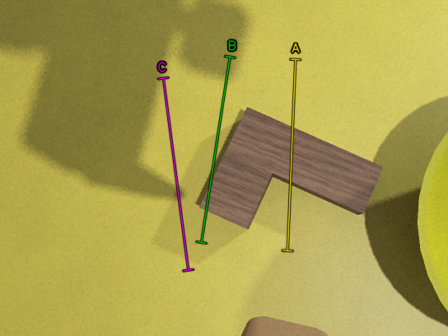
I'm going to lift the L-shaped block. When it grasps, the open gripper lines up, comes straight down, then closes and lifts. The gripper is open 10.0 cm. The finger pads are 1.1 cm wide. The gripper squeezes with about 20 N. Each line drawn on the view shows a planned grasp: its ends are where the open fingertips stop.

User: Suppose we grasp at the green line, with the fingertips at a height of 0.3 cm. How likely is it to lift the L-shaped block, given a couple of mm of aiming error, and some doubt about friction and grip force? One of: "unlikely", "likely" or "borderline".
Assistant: unlikely
